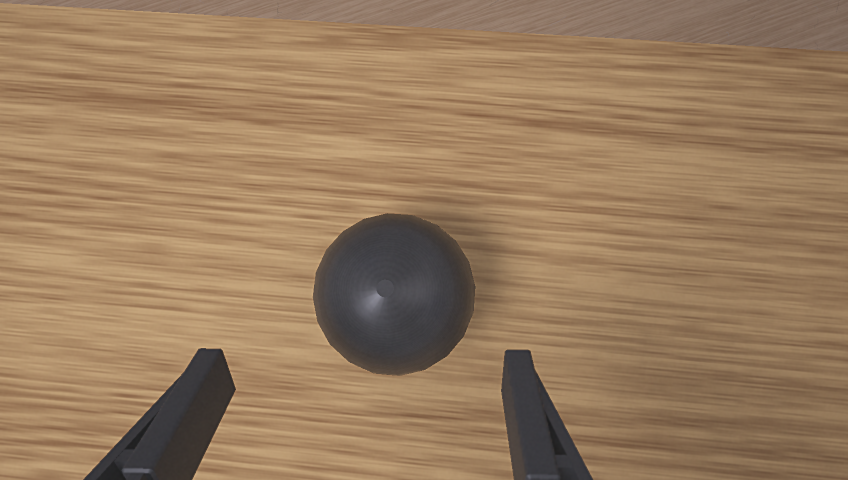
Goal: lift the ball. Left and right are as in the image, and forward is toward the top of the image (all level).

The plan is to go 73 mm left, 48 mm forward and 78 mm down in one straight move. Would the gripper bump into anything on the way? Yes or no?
Yes
